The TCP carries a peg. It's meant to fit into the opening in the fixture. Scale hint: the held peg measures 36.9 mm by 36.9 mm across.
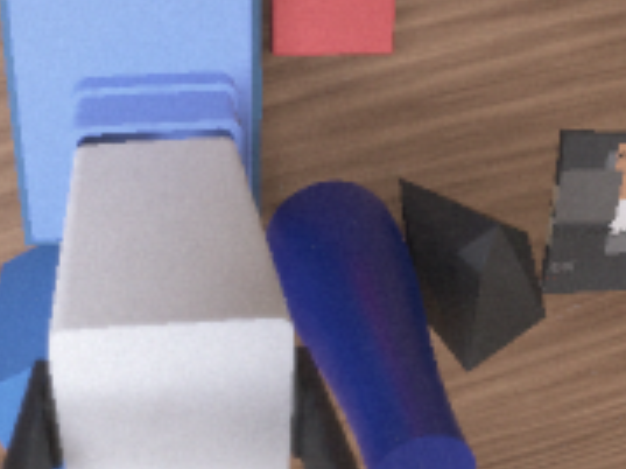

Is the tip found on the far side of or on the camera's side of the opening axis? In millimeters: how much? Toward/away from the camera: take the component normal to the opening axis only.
2 mm to the camera's side

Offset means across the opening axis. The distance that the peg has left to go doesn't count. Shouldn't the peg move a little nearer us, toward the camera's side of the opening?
No

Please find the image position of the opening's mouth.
[158, 204]

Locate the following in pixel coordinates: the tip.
[158, 214]

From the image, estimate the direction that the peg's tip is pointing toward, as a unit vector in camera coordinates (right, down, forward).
[-0.05, -0.52, 0.85]

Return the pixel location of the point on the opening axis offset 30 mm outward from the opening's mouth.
[161, 259]

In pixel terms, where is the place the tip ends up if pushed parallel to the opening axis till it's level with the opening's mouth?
[158, 197]
